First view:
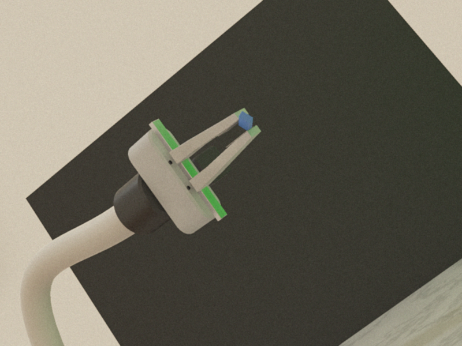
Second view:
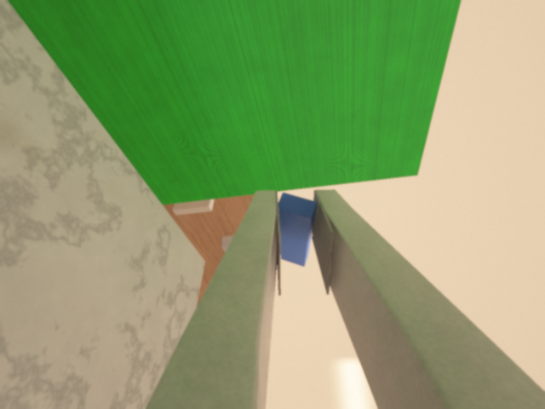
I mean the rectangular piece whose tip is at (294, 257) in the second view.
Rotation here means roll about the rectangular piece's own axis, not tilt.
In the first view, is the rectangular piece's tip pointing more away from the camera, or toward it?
toward

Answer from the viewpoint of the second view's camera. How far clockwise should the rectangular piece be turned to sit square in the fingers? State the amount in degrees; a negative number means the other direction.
-21
